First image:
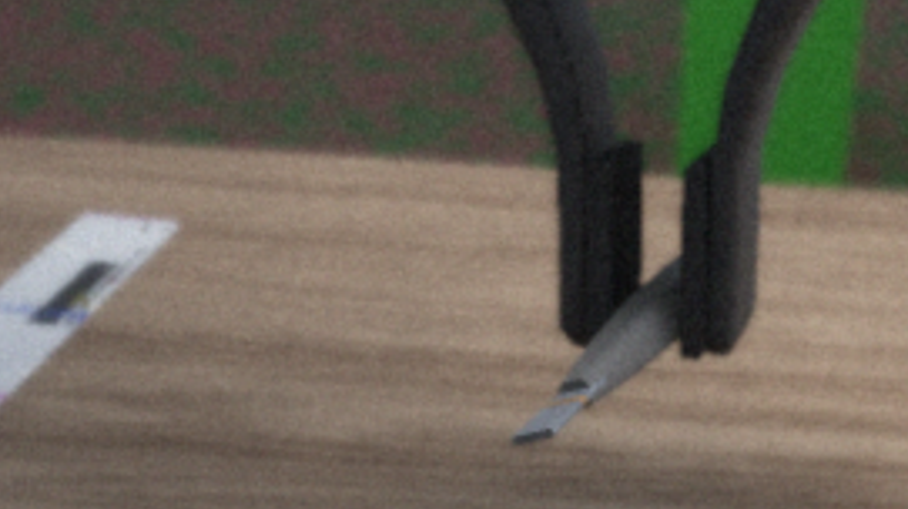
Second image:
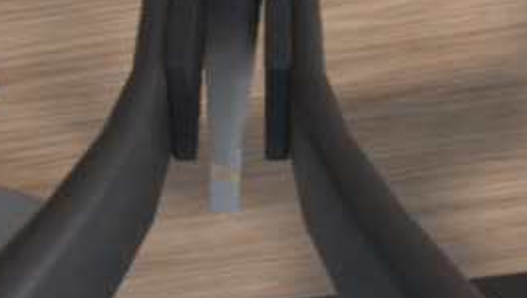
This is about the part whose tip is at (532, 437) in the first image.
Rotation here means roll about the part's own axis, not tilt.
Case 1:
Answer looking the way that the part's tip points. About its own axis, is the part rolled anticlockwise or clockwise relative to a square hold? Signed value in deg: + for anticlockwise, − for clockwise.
-18
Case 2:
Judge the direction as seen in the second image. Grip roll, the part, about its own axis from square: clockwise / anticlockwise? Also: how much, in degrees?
18 degrees clockwise
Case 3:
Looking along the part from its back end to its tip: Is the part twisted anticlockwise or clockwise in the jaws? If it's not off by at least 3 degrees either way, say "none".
clockwise
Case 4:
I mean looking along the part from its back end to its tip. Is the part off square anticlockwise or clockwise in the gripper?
clockwise
